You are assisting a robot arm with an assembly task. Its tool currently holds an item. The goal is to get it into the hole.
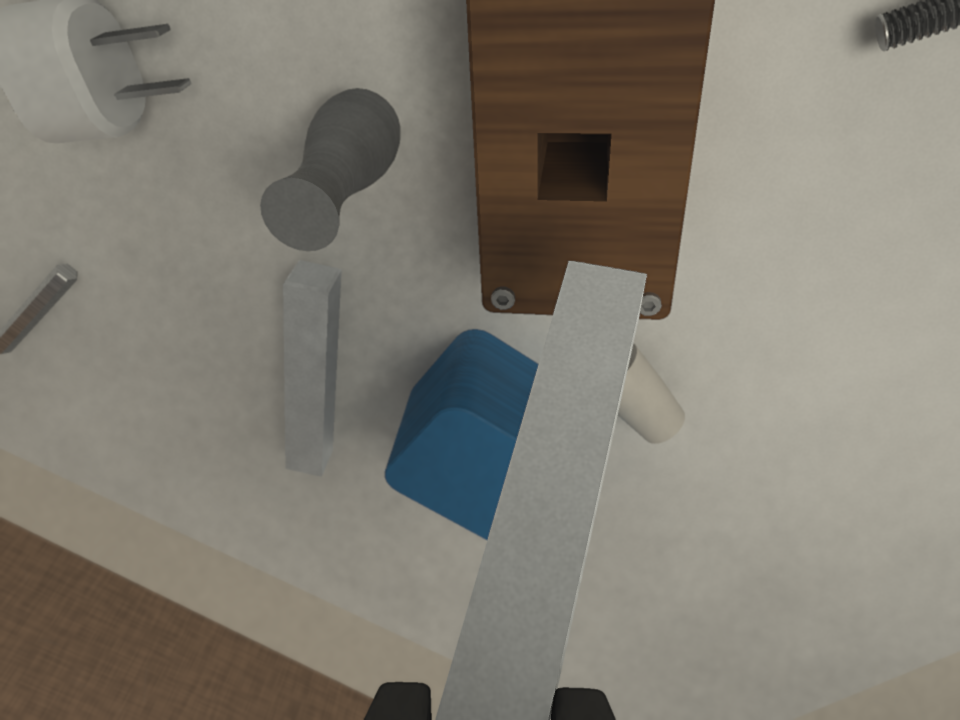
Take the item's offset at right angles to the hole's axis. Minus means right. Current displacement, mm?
-7.4 mm
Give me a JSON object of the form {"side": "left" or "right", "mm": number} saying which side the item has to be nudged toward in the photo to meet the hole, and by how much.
{"side": "left", "mm": 7.4}
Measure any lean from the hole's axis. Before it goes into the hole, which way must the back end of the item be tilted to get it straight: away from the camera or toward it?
The back end must be tilted 20° toward the camera.
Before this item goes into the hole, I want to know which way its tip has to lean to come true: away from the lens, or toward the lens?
Away from the lens
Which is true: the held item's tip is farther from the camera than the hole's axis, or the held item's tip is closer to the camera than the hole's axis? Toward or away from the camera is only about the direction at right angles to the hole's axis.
farther
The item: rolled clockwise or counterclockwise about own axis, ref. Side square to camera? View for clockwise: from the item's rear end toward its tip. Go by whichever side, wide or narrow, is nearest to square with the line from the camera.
counterclockwise
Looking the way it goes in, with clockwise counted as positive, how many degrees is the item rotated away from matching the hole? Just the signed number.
+2
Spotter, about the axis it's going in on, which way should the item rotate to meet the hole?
Counterclockwise
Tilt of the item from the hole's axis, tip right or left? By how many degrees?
10° right
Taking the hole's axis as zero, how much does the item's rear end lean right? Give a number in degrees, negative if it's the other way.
-10
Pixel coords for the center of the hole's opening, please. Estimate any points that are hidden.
[573, 168]
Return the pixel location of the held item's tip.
[605, 287]
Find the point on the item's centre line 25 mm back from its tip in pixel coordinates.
[575, 407]
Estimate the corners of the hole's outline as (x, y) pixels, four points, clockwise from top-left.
[537, 132], [611, 133], [606, 201], [537, 200]
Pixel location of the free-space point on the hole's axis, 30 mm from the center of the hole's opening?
[566, 237]
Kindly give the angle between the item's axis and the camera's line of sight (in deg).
53
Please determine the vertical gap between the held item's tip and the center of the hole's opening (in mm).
33.3
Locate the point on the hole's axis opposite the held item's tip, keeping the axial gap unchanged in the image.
[565, 246]
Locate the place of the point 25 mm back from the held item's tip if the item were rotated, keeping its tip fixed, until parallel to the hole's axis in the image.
[604, 375]
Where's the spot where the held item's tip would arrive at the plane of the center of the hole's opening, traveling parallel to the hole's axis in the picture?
[606, 203]
